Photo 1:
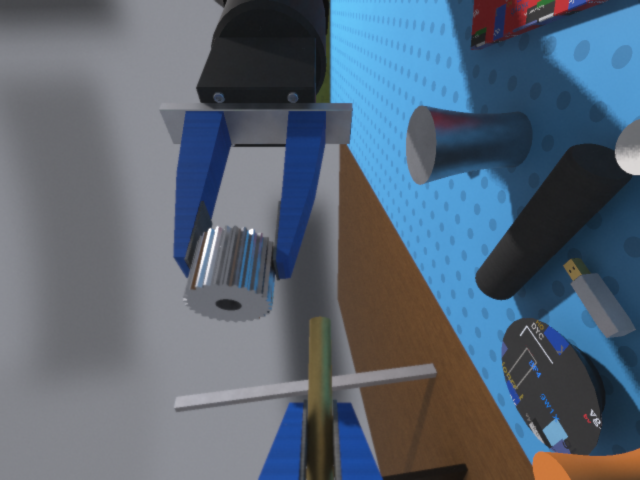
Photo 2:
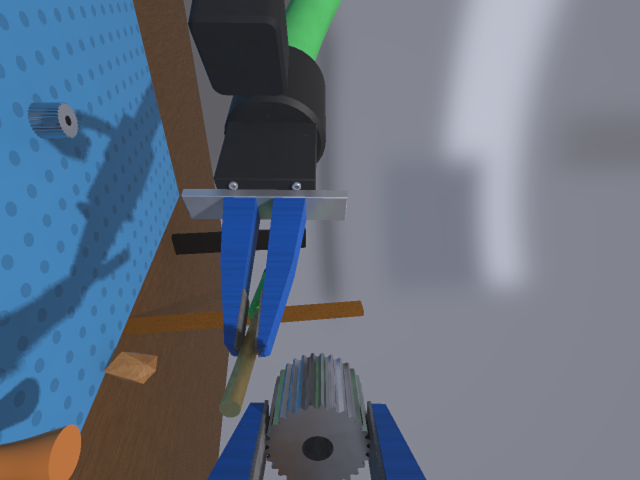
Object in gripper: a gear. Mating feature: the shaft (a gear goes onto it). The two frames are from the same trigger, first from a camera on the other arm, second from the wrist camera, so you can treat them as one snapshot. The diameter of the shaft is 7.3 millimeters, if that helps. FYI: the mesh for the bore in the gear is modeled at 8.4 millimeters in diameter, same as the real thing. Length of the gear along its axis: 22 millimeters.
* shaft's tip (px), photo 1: (320, 321)
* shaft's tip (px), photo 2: (229, 408)
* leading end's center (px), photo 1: (228, 304)
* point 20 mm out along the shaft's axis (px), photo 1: (320, 270)
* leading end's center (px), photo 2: (318, 390)

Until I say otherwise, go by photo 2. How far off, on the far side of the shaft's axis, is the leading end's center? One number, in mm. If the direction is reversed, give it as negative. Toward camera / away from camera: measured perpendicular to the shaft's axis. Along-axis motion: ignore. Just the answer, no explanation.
-14.2

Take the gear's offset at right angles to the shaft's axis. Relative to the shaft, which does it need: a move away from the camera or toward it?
away
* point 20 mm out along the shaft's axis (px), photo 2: (211, 463)
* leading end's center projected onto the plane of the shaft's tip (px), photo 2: (318, 386)
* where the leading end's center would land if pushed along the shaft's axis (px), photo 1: (227, 309)

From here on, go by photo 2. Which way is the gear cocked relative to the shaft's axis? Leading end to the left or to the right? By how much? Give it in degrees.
0.0°

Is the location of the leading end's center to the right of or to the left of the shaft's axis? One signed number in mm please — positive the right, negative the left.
27.6

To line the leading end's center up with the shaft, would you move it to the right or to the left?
left
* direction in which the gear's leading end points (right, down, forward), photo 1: [0.00, 0.81, -0.59]
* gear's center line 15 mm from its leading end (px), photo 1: (235, 265)
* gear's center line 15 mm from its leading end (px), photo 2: (317, 428)
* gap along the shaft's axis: 1.6 mm

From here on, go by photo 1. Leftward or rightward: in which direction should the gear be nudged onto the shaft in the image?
Rightward

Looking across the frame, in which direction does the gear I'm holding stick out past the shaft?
To the left.
